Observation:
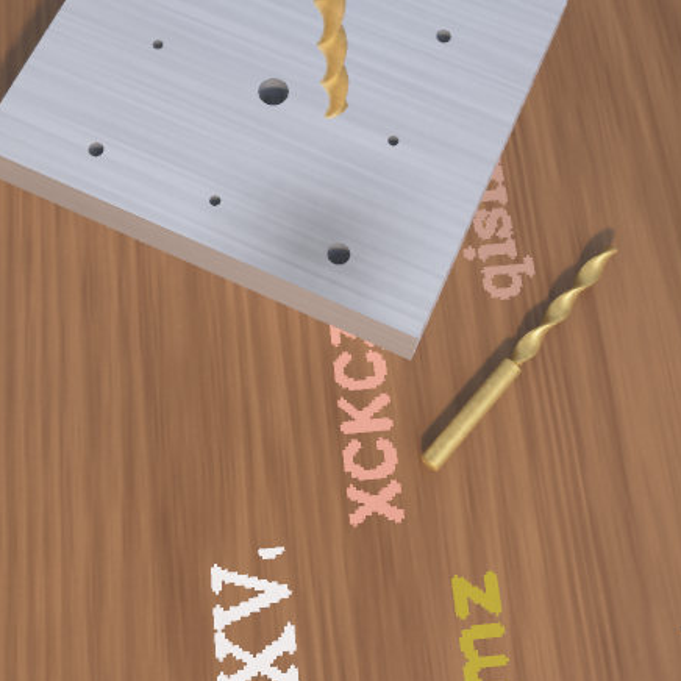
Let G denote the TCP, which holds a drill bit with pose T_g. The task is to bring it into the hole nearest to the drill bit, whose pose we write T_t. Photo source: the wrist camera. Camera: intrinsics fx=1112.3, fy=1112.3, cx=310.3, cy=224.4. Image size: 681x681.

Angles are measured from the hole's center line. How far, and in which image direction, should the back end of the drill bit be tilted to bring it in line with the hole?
3° to the right

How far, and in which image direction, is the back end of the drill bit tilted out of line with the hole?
3° to the left

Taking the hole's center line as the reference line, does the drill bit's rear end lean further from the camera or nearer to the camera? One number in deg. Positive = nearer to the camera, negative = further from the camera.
0

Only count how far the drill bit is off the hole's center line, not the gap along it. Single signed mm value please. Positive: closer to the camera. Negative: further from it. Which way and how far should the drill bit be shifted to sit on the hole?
3.1

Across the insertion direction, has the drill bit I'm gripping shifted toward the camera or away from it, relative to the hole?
It has shifted away from the camera.

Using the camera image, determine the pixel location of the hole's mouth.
(338, 253)

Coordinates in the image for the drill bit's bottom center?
(335, 110)

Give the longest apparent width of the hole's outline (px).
23

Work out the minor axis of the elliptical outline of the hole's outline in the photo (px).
22

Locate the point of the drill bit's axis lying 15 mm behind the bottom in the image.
(332, 57)

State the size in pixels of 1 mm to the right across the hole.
5.4

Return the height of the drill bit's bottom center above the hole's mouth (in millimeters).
51.0

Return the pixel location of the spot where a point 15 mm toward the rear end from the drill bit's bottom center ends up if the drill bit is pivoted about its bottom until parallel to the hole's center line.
(337, 56)

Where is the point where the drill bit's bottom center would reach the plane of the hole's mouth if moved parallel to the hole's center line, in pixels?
(331, 238)

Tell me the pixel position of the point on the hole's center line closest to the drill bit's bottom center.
(345, 129)
